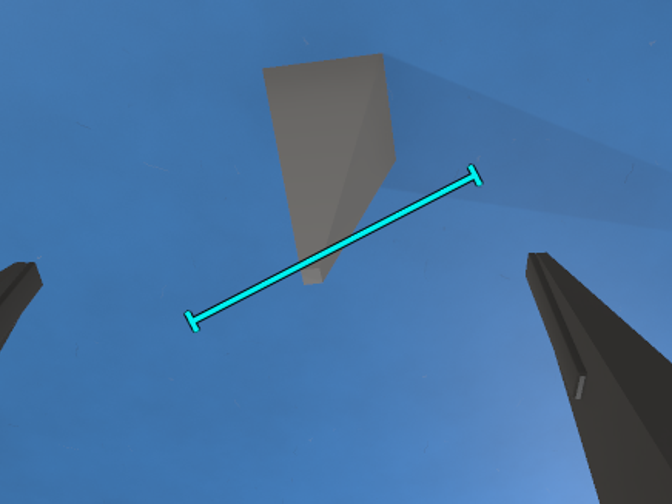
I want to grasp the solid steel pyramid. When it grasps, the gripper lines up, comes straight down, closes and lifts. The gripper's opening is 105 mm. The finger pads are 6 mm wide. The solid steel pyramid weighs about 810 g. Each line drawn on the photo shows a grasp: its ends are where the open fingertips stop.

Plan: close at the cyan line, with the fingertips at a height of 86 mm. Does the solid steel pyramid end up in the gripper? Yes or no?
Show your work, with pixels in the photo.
Open fingertips: (191, 321) and (475, 175)
Way in: clear.
The fingers overlap it by 15 mm from their tips.
They meet a corner or a slope.
That's too steep for friction to hold.
Answer: No
